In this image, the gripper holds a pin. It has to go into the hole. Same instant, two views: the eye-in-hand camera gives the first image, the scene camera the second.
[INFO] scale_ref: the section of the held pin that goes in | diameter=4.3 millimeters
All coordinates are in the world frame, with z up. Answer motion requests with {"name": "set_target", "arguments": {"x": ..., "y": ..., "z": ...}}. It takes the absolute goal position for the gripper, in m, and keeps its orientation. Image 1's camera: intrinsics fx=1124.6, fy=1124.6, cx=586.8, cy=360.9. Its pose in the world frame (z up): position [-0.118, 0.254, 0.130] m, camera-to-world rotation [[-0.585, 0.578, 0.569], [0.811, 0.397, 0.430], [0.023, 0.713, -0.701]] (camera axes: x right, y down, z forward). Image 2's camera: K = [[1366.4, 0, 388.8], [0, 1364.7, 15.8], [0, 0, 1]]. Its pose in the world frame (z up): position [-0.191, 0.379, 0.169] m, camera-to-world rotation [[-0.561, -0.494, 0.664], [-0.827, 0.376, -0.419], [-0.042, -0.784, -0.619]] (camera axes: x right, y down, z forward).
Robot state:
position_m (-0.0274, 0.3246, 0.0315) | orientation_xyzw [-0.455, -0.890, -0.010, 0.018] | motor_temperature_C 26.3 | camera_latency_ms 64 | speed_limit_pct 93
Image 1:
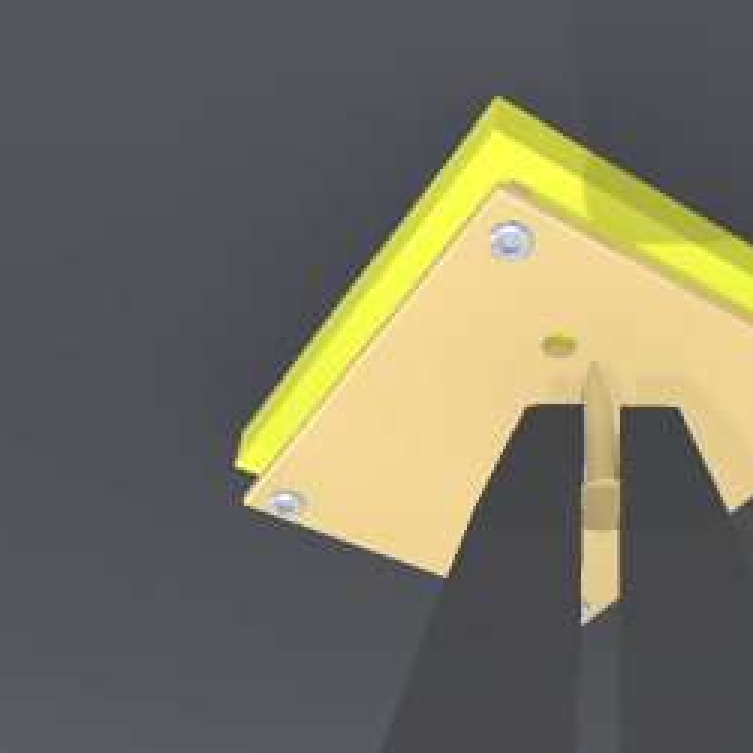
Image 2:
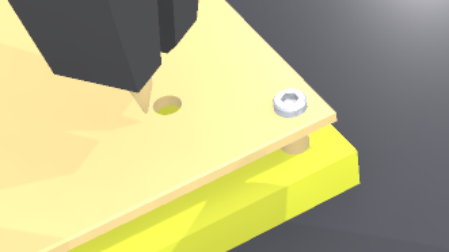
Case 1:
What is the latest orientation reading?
[-0.455, -0.890, -0.010, 0.018]
